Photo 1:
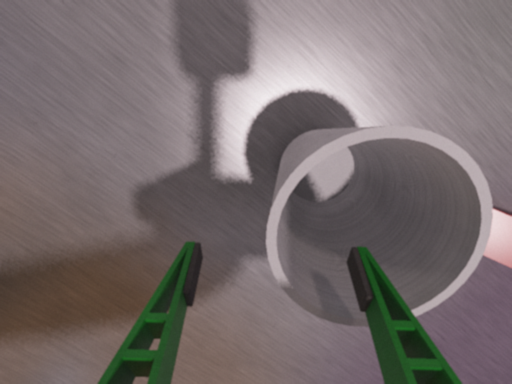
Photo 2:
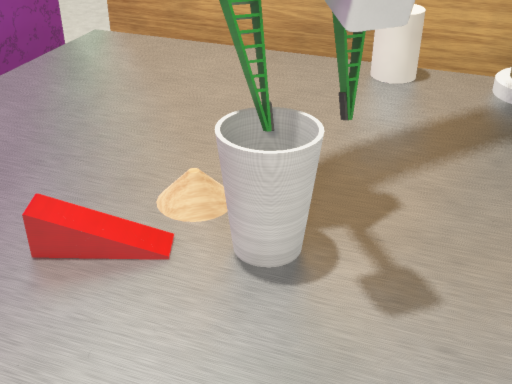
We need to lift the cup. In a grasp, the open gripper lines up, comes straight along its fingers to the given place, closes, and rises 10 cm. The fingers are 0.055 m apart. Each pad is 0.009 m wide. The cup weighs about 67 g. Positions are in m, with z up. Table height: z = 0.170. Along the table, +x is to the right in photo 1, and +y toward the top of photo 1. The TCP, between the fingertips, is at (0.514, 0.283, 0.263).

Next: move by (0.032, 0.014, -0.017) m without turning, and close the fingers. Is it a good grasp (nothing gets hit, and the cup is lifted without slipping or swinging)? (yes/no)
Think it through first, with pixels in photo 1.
Open fingertips: (284, 200) and (416, 204)
Their height above the table: 0.076 m
Way in: a finger hits the cup at (279, 259).
Answer: no
